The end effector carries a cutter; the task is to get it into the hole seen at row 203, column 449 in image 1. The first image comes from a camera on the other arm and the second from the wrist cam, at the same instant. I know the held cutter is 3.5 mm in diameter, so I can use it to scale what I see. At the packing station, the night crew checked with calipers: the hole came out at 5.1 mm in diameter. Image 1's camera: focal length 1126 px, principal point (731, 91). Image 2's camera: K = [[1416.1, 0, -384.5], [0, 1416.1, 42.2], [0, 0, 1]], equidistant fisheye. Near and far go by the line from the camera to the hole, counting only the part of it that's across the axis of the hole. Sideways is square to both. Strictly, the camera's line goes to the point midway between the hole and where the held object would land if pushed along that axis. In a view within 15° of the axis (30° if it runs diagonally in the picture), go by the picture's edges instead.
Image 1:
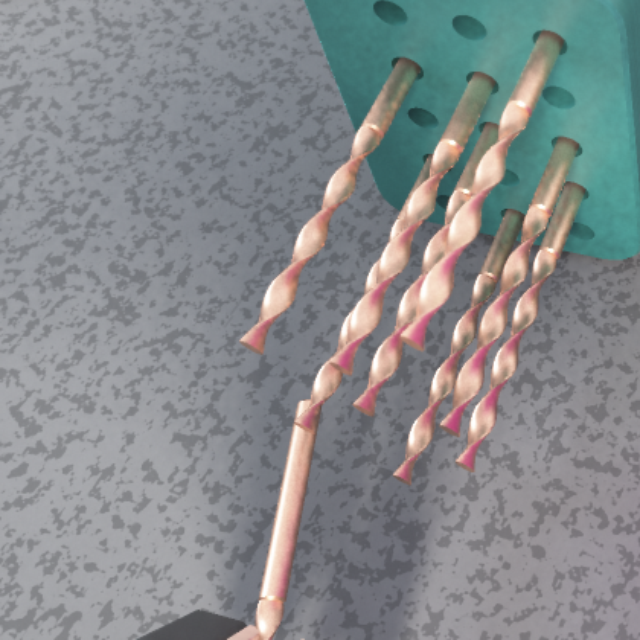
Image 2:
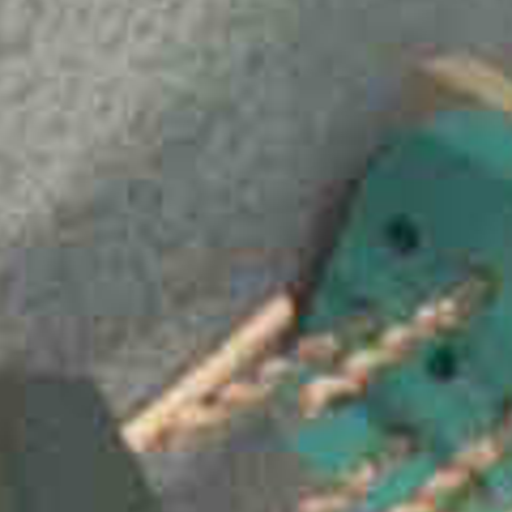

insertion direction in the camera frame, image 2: [0.83, -0.12, 0.55]
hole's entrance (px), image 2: (401, 237)
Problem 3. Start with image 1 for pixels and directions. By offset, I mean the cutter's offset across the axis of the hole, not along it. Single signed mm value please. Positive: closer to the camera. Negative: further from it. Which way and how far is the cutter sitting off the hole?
1
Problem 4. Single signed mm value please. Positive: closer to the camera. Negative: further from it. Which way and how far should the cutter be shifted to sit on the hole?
-1
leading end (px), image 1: (310, 403)
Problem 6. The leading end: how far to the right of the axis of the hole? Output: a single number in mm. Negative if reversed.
-6
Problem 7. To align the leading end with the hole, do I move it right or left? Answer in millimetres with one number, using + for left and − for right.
-6
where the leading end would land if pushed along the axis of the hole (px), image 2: (438, 216)
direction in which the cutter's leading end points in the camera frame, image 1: [-0.06, -0.76, 0.65]
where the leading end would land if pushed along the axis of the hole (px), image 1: (419, 186)
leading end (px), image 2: (278, 306)
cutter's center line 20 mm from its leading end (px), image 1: (284, 539)
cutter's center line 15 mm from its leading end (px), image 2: (185, 386)
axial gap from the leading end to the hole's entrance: 41 mm
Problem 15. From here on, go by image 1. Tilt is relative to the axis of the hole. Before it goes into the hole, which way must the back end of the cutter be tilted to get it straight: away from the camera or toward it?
The back end must be tilted 8° away from the camera.
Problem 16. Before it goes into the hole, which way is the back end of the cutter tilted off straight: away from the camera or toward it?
The back end is tilted 8° toward the camera.
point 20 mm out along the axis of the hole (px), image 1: (402, 302)
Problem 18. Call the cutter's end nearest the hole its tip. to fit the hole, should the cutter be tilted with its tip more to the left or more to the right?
right
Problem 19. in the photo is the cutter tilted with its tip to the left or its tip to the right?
left
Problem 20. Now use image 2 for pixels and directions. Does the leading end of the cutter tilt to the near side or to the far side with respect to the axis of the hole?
near side
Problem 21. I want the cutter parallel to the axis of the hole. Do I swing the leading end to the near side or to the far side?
far side
